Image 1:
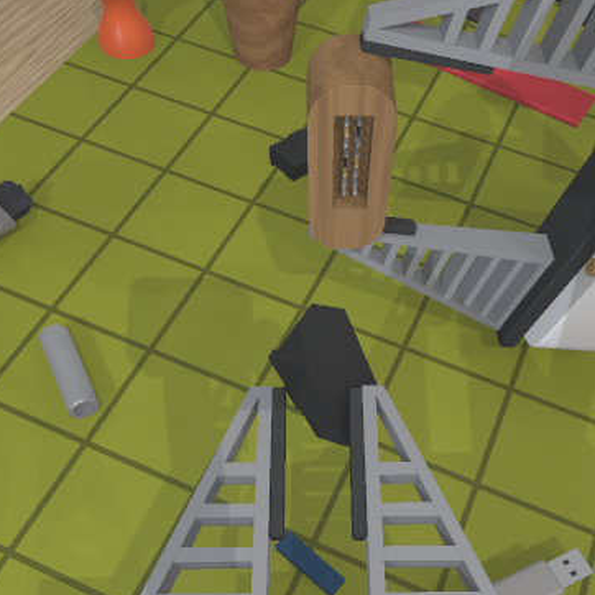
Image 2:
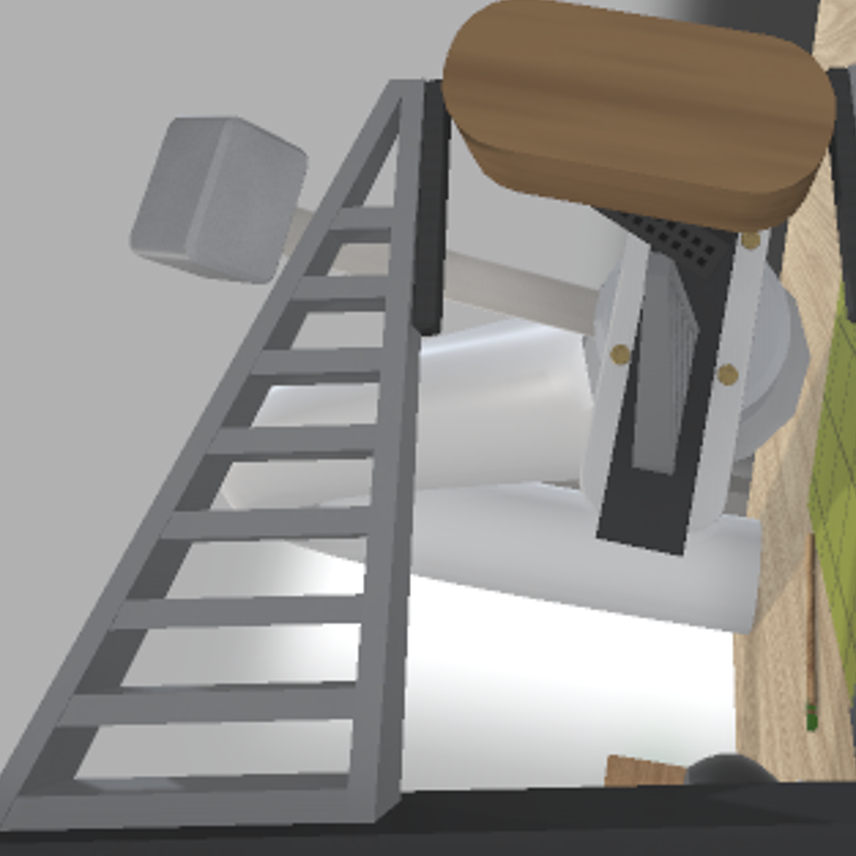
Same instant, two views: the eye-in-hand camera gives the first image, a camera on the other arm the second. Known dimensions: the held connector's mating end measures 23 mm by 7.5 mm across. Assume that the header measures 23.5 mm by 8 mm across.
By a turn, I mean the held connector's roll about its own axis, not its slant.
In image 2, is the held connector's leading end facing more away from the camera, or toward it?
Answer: toward

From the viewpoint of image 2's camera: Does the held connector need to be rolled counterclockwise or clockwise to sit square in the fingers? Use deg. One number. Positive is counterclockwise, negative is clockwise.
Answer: +24
